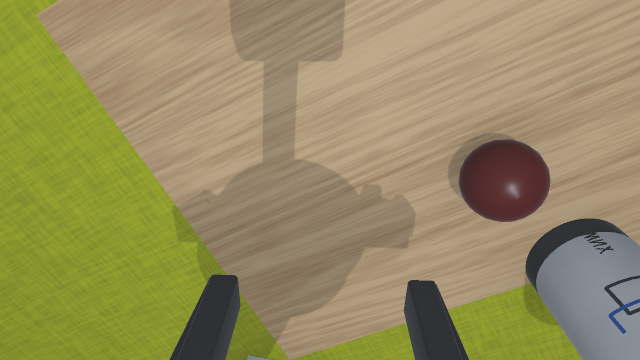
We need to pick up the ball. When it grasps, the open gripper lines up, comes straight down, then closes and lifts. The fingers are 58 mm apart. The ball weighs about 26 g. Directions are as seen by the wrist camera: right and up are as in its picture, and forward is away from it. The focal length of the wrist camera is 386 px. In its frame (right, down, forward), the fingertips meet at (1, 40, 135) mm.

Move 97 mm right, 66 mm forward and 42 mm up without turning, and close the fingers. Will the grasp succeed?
Yes

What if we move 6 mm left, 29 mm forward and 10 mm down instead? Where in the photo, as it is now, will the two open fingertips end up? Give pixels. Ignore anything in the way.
(240, 295) and (377, 299)

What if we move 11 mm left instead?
(208, 290) and (374, 295)

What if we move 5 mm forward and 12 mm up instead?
(242, 255) and (402, 259)

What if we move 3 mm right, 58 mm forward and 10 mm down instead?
(269, 278) and (385, 281)
